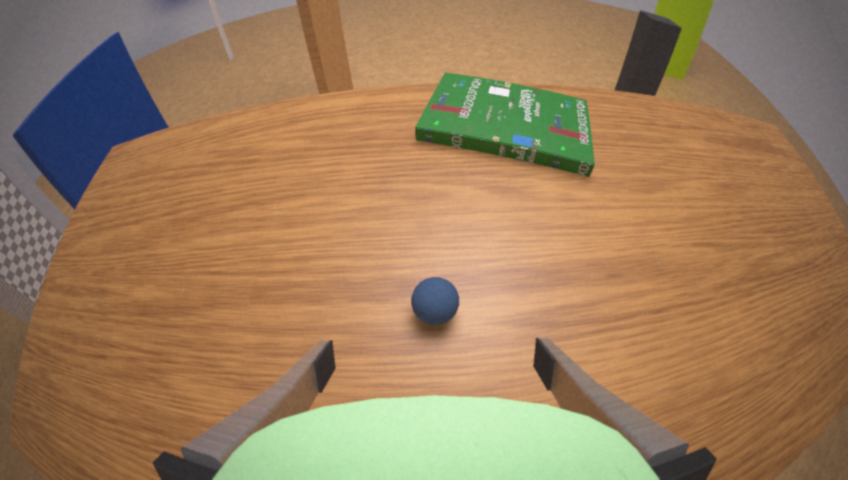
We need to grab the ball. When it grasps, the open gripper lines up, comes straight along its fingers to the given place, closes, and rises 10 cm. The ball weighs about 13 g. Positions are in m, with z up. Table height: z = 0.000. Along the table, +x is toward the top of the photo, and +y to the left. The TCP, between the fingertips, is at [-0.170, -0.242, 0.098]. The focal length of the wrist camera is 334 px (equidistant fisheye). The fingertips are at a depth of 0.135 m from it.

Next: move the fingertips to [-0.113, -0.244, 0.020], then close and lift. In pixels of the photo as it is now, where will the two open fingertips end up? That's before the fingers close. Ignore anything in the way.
[375, 303] and [497, 302]

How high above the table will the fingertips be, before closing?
0.020 m

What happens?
It's held firmly, and lifts cleanly.
